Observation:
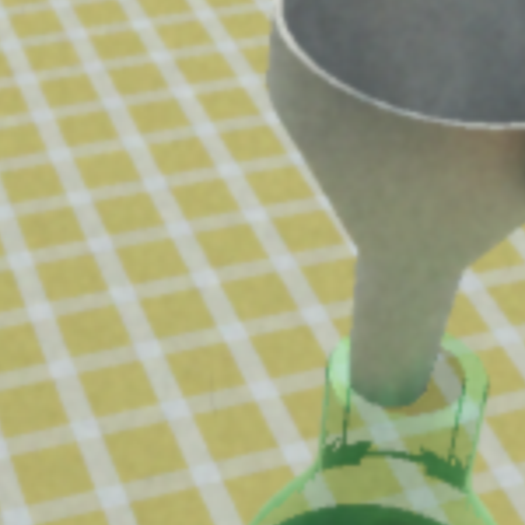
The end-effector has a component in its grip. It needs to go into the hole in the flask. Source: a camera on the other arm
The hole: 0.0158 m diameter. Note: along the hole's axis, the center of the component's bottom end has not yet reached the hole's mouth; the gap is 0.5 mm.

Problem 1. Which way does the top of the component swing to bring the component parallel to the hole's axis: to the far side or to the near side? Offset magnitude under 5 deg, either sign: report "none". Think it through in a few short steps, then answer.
Bottom at (388, 377)
50 mm back along its center line: (446, 67)
If it were straight, that would be at (431, 51)
The difference has a component of 12.5 px to the near side
At about 4.52 px/mm, that's 12.5 / 4.52 = 2.8 mm
Its top leans asin(2.8 / 50) = 3° that way, so its bottom points to the far side
Final answer: none
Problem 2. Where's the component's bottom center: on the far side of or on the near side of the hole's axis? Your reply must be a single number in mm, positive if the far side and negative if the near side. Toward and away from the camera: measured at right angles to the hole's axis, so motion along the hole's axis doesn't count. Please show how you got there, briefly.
Bottom at (388, 377), hole at (408, 374)
Gap along the axis ≈ 0.5 mm
Pushed straight in, it lands at (387, 380)
Its miss has a component of 8.7 px to the near side
Scale that way ≈ 5.08 px/mm
Offset = 8.7 / 5.08 = 1.7 mm
Final answer: -1.7
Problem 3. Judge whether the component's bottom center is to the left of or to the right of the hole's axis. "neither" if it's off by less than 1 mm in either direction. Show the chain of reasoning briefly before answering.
Bottom at (388, 377), hole at (408, 374)
Gap along the axis ≈ 0.5 mm
Pushed straight in, it lands at (387, 380)
Its miss has a component of 19.6 px left
Scale that way ≈ 7.5 px/mm
Offset = 19.6 / 7.5 = 2.6 mm
Final answer: Left
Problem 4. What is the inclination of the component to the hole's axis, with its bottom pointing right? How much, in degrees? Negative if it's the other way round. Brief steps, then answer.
Bottom at (388, 377)
50 mm back along its center line: (446, 67)
If it were straight, that would be at (431, 51)
The difference has a component of 17.4 px right
At about 9.02 px/mm, that's 17.4 / 9.02 = 1.9 mm
Its top leans asin(1.9 / 50) = 2° that way, so its bottom points left
Final answer: -2
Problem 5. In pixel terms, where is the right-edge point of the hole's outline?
(466, 382)
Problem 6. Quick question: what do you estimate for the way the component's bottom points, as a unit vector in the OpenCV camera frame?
[-0.08, 0.65, 0.75]
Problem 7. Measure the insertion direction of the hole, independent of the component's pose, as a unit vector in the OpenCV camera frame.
[-0.05, 0.70, 0.71]
